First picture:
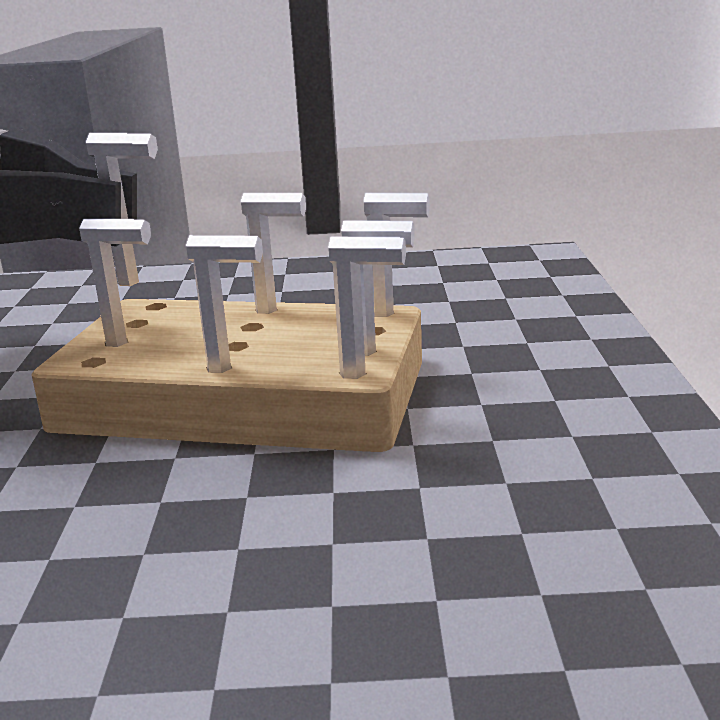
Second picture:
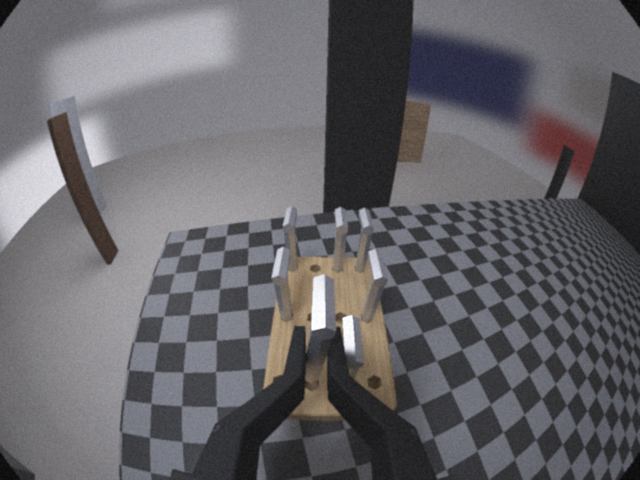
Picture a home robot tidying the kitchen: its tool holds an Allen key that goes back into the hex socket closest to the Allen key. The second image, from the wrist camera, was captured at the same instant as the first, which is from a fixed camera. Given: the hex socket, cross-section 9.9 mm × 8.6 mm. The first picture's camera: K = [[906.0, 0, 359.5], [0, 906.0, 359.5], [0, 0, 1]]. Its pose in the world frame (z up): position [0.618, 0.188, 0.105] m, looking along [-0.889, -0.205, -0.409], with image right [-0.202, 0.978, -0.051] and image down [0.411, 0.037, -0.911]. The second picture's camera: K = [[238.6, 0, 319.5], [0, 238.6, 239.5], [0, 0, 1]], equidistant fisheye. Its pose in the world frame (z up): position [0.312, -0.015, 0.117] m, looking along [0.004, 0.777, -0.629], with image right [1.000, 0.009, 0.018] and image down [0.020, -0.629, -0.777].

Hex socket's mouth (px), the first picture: (137, 323)
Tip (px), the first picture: (128, 282)
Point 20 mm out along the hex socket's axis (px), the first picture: (129, 275)
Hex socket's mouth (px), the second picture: (311, 383)
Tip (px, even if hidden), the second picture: (311, 375)
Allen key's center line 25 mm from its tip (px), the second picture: (315, 357)
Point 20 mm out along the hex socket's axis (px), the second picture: (311, 373)
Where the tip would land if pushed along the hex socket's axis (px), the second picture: (311, 384)
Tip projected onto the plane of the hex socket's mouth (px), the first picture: (135, 323)
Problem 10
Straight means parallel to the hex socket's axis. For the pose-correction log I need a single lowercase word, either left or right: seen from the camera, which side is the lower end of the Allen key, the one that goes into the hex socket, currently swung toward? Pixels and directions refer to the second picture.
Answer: left
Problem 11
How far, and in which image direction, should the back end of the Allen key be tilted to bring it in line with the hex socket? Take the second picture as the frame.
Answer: 5.0° to the left
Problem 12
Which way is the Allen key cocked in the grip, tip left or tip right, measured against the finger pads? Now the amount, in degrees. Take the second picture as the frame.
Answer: Left, 4.9 degrees
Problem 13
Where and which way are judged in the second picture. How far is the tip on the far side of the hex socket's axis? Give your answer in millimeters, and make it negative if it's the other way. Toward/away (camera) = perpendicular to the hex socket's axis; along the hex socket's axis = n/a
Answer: -0.7
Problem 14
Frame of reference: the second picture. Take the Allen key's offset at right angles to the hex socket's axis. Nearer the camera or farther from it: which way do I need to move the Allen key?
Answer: Farther from it.
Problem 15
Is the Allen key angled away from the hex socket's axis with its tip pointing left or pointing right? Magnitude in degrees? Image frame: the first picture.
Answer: Right, 0.9 degrees
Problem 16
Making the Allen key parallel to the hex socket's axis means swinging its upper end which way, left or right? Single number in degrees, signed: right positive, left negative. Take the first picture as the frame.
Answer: 0.9
